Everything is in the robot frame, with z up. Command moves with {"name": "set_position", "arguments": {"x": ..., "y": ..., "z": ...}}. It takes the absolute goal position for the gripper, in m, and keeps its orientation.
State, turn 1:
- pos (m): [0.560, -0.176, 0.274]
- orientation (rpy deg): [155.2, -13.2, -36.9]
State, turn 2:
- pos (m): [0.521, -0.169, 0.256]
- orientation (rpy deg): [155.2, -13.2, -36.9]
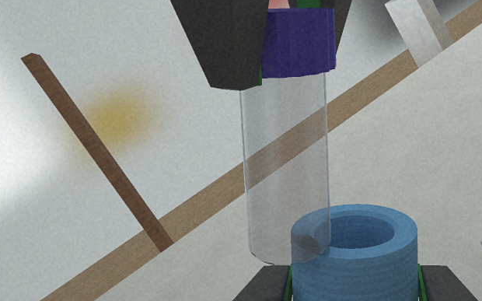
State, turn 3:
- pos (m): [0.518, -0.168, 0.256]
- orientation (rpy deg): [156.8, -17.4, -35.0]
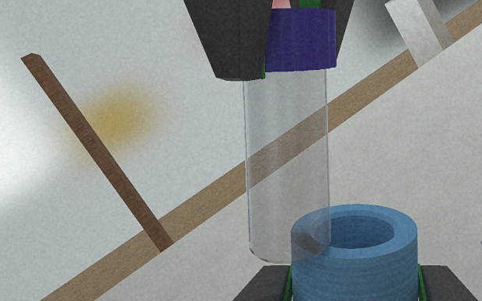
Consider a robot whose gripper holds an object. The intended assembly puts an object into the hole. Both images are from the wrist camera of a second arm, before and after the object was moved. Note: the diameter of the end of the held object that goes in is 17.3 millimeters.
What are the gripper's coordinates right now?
[0.518, -0.168, 0.256]
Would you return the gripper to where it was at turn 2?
{"name": "set_position", "arguments": {"x": 0.521, "y": -0.169, "z": 0.256}}
